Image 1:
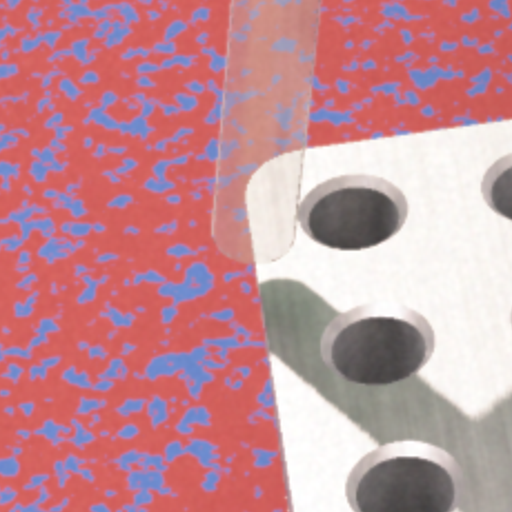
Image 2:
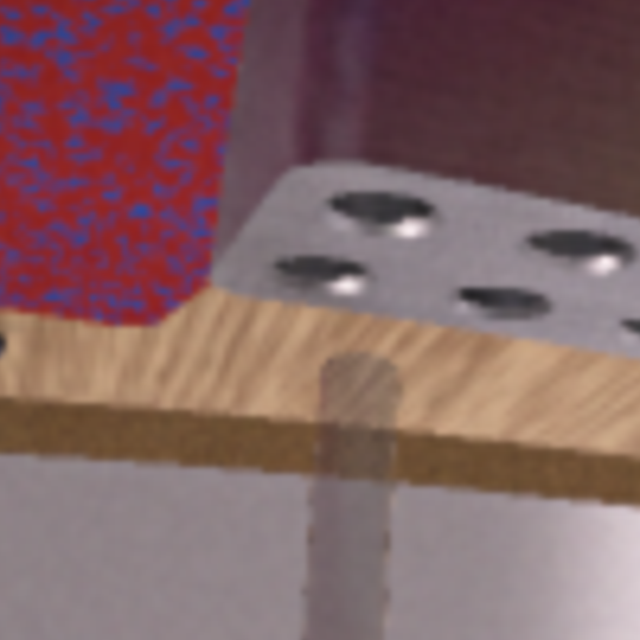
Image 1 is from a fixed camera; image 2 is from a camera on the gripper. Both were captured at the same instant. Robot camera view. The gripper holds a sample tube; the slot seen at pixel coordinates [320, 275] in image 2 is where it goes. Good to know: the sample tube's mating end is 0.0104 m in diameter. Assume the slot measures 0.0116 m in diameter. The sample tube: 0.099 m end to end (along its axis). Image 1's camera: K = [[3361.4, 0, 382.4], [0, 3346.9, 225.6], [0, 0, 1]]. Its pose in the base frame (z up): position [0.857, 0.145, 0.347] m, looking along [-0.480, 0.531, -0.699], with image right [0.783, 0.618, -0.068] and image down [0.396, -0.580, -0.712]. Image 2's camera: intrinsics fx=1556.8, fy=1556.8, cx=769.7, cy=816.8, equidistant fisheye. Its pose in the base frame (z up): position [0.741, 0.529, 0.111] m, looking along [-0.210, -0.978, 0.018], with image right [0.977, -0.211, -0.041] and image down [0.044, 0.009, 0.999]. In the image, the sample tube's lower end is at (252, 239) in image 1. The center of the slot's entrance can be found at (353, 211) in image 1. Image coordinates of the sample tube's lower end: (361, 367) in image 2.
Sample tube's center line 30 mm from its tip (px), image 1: (271, 47)
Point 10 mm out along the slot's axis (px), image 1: (347, 154)
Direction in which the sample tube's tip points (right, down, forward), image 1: [-0.10, 0.76, 0.65]
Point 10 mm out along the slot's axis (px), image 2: (313, 353)
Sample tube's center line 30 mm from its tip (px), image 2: (346, 587)
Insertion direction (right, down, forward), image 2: [0.04, -1.00, -0.02]
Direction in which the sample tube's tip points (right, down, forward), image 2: [-0.01, -0.99, 0.15]
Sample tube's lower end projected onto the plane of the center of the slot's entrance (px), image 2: (366, 314)
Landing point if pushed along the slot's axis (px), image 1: (258, 281)
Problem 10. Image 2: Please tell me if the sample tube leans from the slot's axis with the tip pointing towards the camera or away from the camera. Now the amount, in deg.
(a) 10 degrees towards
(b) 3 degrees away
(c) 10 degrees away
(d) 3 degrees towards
c
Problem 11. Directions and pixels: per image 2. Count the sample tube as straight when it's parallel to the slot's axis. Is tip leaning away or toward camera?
away
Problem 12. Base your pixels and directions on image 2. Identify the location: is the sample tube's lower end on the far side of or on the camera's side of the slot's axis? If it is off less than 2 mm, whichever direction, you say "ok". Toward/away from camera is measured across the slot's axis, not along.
Far side
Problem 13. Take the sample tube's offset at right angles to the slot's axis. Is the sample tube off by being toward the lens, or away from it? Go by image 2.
Away from the lens, 15.3 mm.
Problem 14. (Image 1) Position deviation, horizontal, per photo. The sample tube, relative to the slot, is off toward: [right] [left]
Left
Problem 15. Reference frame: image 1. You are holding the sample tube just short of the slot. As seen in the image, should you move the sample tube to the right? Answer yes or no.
Yes
